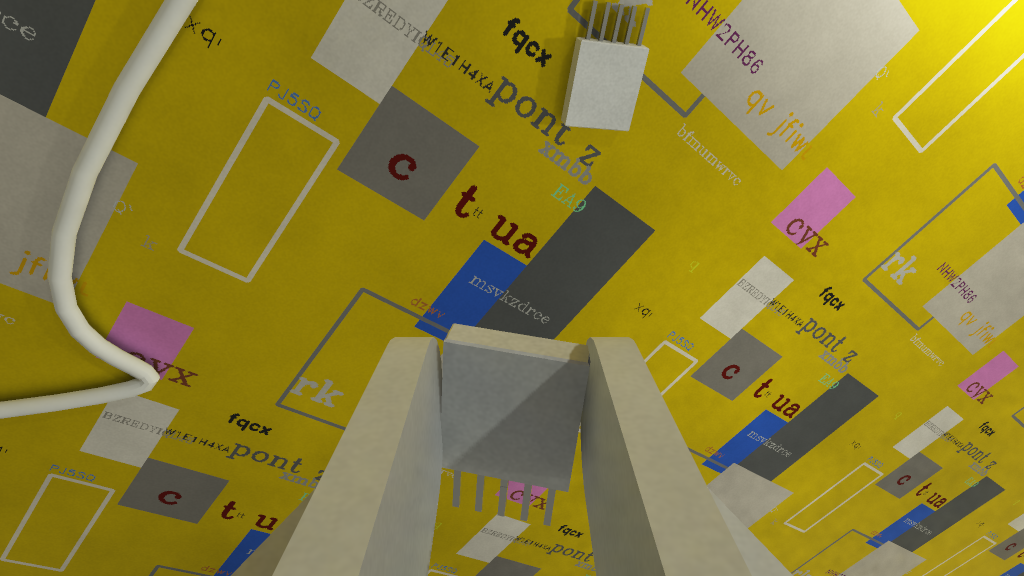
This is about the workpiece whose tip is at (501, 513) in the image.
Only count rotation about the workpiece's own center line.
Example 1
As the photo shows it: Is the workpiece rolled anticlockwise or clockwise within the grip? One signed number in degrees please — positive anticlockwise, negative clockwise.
-10

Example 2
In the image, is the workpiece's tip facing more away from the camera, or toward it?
Away

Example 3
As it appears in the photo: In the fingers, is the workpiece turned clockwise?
Yes

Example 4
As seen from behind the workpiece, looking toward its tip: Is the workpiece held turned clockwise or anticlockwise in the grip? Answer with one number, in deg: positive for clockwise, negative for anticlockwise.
10
